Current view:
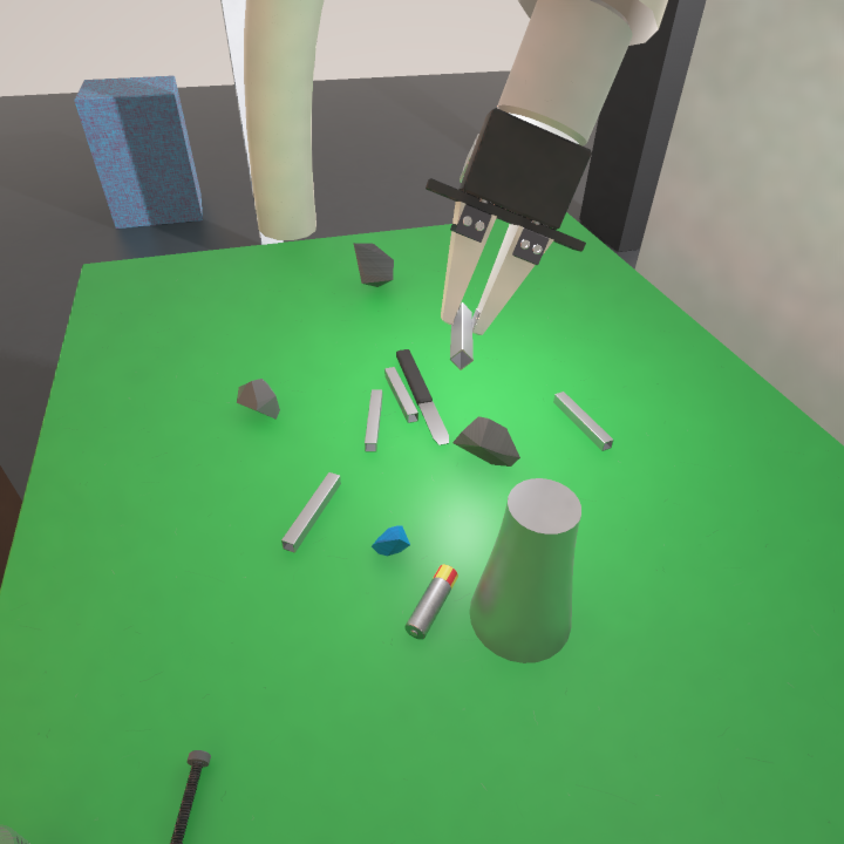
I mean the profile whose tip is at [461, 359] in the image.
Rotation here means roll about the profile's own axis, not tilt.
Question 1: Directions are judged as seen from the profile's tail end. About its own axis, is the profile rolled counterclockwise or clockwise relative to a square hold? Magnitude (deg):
26.5 degrees counterclockwise

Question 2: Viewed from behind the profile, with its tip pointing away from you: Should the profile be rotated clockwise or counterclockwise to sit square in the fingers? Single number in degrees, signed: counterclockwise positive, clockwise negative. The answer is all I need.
-26.5

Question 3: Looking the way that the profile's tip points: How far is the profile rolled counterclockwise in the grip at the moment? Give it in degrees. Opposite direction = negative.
+26.5
